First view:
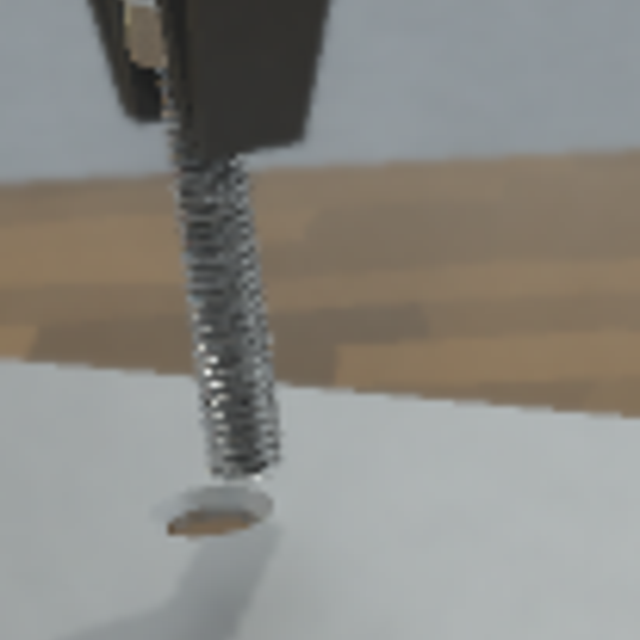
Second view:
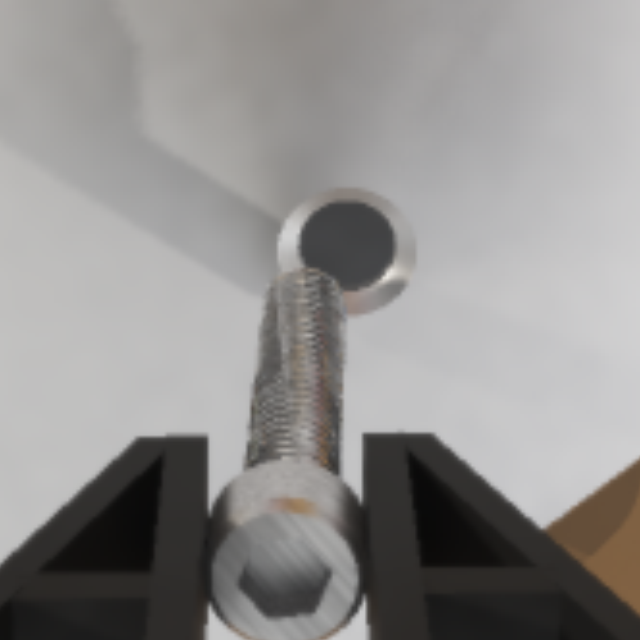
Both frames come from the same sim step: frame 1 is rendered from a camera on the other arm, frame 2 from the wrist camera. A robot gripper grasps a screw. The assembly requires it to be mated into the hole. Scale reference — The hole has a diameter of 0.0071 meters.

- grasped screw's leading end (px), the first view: [247, 468]
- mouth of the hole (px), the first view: [210, 510]
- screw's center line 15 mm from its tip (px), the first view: [224, 287]
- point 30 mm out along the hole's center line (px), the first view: [171, 142]
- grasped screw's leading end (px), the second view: [304, 305]
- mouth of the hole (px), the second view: [347, 252]
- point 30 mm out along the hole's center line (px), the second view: [353, 452]
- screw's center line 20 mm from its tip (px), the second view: [295, 430]
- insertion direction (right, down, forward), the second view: [0.00, -0.26, 0.97]
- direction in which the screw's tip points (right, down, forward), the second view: [0.02, -0.23, 0.97]
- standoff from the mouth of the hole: 0.004 m
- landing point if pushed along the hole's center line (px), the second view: [304, 281]
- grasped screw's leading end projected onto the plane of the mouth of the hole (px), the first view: [252, 517]
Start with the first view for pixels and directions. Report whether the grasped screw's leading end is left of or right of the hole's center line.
right
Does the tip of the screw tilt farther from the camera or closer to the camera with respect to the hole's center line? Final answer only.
farther
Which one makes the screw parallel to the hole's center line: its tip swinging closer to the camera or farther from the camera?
closer
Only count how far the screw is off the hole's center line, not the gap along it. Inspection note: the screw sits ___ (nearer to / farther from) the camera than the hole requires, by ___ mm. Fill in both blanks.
Nearer to, 2 mm
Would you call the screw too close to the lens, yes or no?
Yes
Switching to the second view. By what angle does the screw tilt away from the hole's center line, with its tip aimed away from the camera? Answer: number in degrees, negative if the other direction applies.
2
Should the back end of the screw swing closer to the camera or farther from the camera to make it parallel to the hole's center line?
farther
